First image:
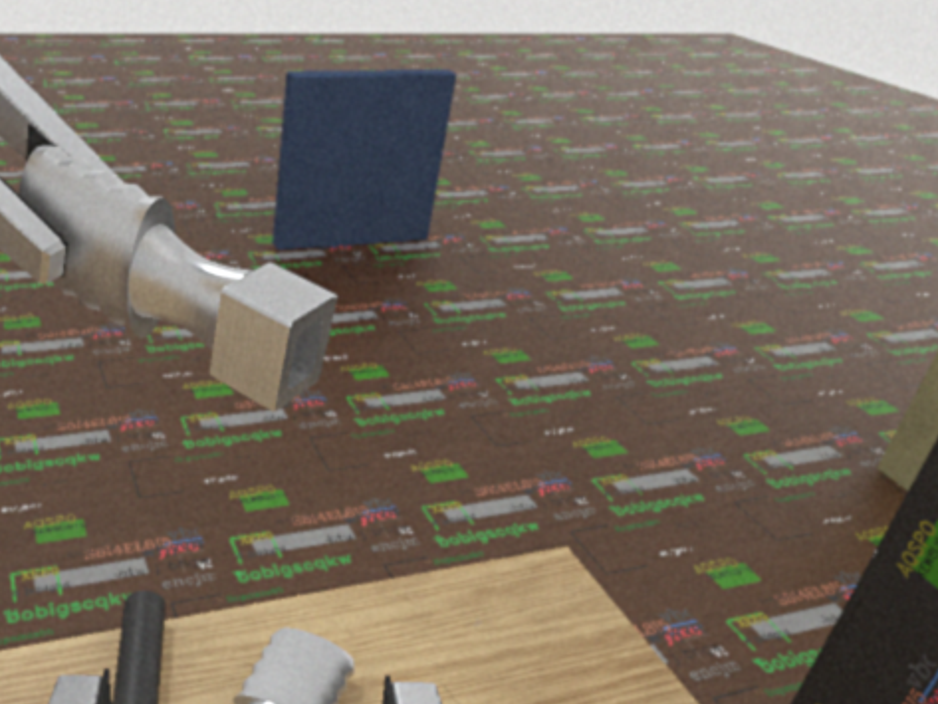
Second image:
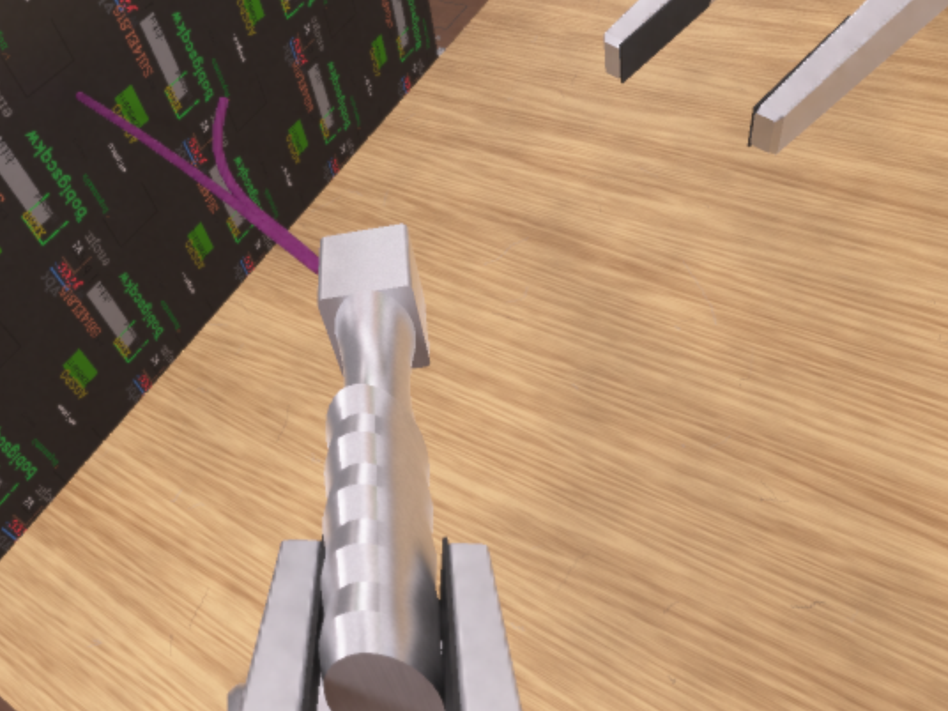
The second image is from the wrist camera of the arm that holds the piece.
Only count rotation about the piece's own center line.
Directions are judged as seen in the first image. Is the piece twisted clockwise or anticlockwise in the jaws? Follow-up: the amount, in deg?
Clockwise, 12 degrees
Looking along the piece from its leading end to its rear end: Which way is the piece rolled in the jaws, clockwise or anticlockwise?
Clockwise
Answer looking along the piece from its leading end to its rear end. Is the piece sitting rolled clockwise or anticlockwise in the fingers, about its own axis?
Clockwise
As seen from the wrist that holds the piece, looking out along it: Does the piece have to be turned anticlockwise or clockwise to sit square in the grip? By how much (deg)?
Clockwise, 12 degrees
